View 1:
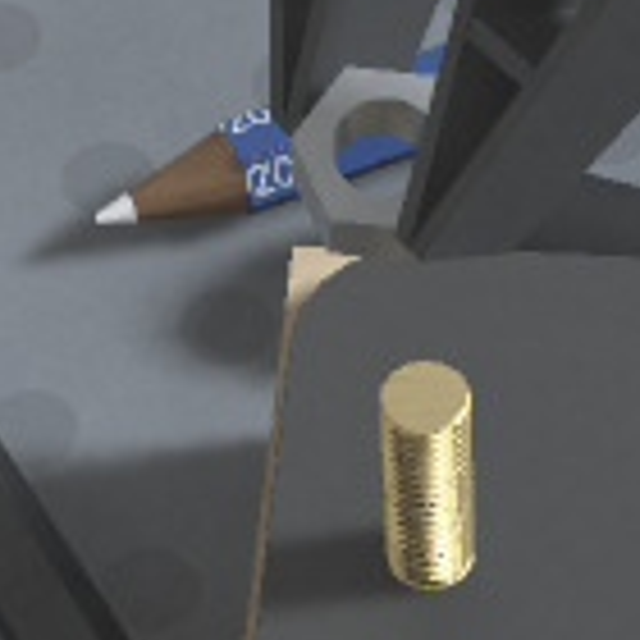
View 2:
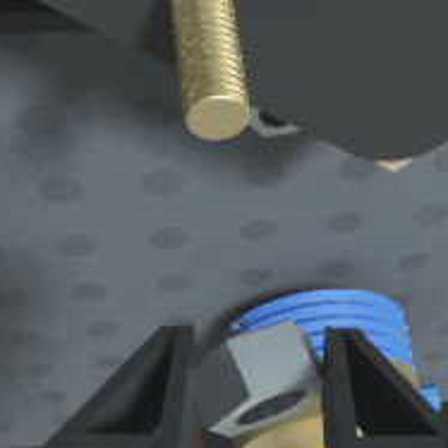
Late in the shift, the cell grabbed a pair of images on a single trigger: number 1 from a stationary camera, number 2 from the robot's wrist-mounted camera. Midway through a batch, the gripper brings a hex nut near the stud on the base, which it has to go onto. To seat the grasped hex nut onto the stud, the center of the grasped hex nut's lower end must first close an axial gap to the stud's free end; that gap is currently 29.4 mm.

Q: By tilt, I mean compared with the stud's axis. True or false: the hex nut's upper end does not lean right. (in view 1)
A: false
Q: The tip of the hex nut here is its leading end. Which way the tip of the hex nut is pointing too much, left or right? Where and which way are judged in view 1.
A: It points too much to the left.
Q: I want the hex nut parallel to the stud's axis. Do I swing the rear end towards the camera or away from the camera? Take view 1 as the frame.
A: away
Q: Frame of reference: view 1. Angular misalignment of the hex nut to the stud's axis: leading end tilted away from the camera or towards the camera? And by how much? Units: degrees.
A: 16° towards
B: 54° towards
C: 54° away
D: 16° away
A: D
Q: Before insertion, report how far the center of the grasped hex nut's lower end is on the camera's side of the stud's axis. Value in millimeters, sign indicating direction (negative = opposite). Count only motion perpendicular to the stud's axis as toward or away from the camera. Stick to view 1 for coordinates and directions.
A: 1.5
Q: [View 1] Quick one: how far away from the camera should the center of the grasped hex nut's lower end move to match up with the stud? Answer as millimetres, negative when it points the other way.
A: 1.5
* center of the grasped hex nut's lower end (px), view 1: (382, 184)
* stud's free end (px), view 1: (424, 396)
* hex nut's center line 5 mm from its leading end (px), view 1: (385, 157)
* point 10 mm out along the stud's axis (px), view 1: (422, 322)
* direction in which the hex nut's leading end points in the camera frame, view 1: [-0.07, 0.24, 0.97]
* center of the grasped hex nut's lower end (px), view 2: (247, 352)
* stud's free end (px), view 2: (218, 119)
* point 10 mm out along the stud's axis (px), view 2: (227, 188)
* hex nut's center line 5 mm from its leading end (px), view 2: (265, 392)
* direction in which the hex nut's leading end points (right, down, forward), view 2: [-0.40, -0.88, 0.26]
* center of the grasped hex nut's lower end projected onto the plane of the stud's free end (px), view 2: (217, 137)
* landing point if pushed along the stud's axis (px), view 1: (392, 411)
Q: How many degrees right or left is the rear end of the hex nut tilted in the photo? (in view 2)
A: 15° right.
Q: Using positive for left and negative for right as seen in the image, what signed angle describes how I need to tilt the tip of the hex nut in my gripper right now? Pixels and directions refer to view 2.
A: -15°
